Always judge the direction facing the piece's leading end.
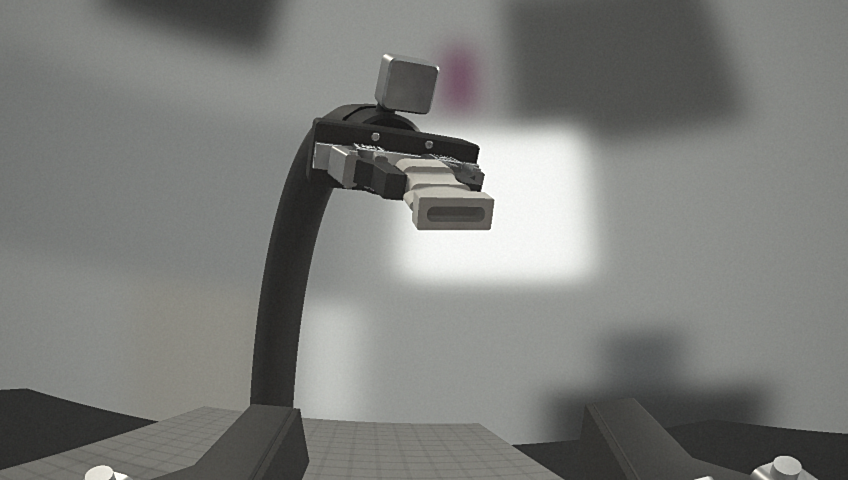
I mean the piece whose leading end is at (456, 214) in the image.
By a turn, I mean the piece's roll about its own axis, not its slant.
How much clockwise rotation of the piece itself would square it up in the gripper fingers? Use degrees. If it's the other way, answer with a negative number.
7
